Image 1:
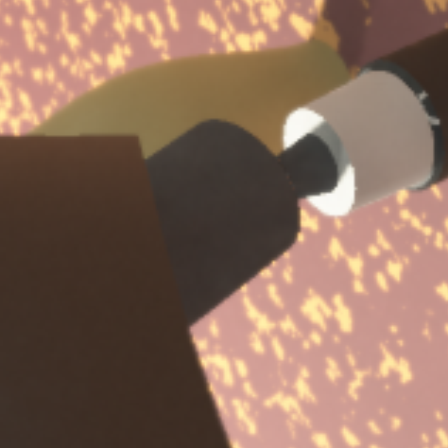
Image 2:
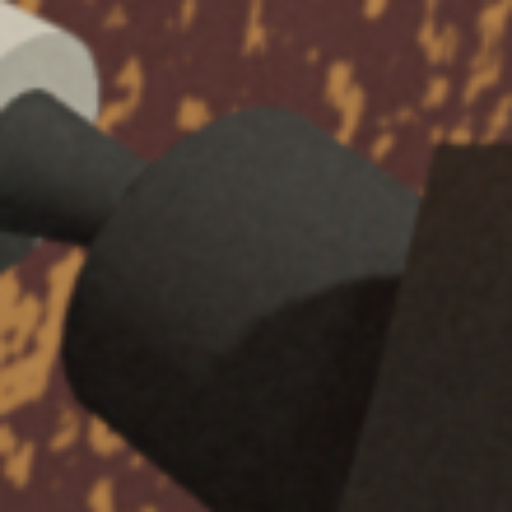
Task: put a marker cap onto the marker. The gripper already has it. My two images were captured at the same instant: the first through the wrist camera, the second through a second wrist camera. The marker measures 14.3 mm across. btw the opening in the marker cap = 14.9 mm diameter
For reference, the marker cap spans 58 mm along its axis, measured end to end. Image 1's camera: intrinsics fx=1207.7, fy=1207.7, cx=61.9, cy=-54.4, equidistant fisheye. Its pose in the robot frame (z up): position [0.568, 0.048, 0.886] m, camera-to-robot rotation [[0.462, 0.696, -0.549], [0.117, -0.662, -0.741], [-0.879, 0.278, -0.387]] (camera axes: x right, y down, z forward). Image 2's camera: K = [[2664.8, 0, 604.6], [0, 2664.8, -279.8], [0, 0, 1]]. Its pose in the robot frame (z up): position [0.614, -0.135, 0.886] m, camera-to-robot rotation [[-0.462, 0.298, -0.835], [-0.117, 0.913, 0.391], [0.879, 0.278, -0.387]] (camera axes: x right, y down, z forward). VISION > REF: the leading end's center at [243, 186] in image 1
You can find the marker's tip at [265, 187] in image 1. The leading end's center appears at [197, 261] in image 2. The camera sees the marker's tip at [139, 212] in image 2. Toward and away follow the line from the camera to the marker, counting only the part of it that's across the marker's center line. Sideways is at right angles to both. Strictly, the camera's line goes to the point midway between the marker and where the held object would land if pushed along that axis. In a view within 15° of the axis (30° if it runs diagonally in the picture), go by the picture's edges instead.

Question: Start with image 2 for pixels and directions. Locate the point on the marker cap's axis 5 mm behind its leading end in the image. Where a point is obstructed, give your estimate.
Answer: [269, 315]

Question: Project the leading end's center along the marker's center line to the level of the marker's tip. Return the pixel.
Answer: [143, 238]

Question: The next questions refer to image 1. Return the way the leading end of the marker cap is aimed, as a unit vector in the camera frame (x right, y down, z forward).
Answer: [0.75, -0.39, 0.54]

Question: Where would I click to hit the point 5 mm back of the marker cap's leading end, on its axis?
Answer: [211, 210]

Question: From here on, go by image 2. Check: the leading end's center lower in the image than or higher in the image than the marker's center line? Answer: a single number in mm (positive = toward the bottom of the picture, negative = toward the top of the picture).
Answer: 1.0

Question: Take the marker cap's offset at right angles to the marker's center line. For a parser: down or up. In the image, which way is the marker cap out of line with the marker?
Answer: down

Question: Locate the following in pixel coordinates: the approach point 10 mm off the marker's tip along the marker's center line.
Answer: [315, 288]

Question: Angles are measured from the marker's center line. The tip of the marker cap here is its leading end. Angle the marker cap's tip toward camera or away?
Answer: toward

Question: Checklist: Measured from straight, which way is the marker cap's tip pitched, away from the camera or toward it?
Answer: The tip is pitched 8° away from the camera.

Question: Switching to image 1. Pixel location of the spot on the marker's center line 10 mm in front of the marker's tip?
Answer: [188, 221]

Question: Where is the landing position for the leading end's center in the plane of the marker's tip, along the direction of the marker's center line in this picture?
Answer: [266, 176]

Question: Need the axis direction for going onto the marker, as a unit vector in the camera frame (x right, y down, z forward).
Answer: [0.88, -0.28, 0.39]

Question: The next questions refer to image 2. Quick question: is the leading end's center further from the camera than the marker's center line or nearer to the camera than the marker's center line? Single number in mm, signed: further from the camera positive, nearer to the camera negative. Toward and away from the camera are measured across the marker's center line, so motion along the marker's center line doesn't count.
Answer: 1.5

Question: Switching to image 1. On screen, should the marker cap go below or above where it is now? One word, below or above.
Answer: below

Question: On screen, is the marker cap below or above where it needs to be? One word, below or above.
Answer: above

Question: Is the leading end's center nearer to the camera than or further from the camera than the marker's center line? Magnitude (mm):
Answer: 1.4 mm nearer

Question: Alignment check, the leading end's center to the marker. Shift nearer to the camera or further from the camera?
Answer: Further

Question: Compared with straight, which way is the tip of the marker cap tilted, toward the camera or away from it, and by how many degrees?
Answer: Away from the camera, 8°
